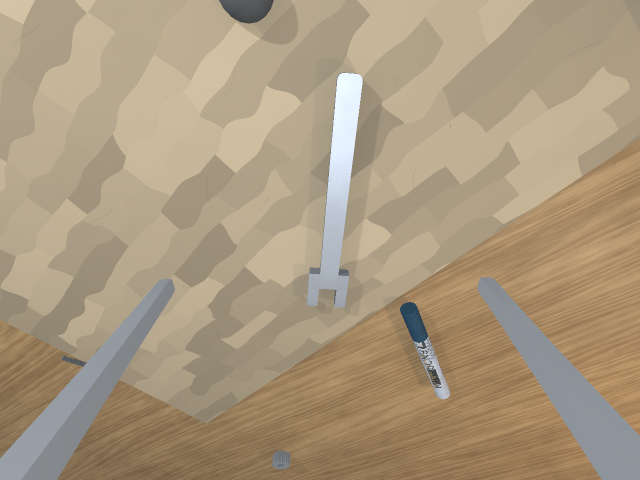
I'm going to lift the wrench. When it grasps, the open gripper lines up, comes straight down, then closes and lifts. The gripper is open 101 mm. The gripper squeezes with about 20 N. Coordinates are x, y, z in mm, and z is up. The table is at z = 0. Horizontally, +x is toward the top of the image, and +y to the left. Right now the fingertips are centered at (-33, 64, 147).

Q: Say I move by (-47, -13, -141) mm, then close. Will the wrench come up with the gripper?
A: Yes.

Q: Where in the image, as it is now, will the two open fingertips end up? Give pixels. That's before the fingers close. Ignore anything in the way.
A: (277, 221) and (402, 220)

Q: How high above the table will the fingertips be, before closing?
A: 6 mm
